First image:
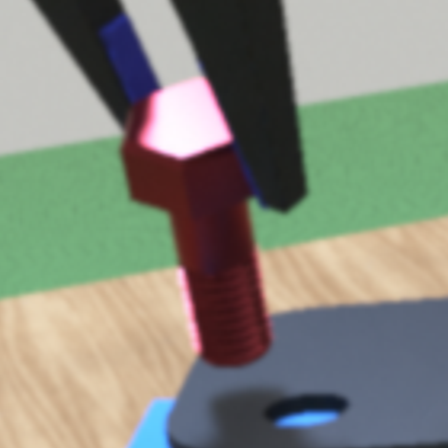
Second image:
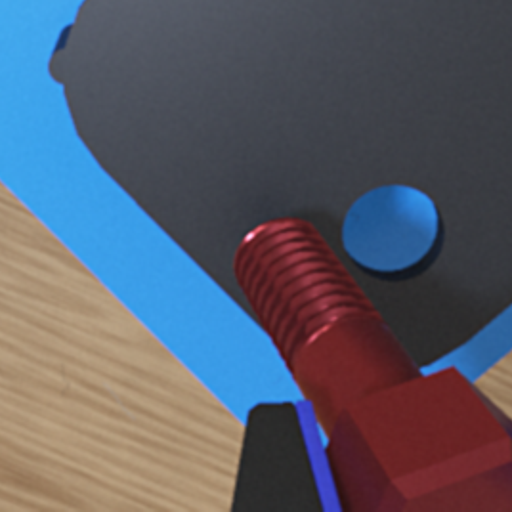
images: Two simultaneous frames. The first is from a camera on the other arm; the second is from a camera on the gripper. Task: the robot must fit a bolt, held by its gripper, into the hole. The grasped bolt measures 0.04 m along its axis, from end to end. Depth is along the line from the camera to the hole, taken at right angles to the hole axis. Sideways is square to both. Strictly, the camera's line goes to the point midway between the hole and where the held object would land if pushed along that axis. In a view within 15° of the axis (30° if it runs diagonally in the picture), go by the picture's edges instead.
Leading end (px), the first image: (234, 345)
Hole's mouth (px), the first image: (306, 408)
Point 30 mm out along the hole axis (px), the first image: (280, 209)
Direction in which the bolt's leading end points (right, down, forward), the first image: [0.08, 0.71, 0.70]
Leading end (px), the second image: (276, 256)
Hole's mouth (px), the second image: (393, 233)
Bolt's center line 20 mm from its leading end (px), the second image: (354, 374)
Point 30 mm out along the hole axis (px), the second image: (471, 354)
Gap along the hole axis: 7.0 mm
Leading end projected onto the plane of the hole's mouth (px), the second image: (269, 233)
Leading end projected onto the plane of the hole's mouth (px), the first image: (240, 388)
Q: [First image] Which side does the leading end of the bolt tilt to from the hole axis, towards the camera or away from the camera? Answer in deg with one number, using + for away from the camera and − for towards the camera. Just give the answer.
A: +21
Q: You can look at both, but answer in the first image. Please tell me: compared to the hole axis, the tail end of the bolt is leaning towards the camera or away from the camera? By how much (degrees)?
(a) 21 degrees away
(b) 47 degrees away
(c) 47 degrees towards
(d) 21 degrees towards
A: d
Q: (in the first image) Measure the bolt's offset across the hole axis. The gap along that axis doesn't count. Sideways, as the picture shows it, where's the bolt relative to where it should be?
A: Too far left
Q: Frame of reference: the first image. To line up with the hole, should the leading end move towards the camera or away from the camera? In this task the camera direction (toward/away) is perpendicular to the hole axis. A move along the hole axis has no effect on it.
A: Towards
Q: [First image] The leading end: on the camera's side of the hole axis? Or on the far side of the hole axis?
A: Far side
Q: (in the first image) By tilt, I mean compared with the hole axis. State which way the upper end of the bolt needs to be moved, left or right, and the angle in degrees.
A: Right, 2 degrees
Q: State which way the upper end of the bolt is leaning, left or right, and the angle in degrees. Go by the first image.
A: Left, 2 degrees
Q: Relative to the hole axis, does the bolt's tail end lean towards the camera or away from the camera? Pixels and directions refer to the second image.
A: Away
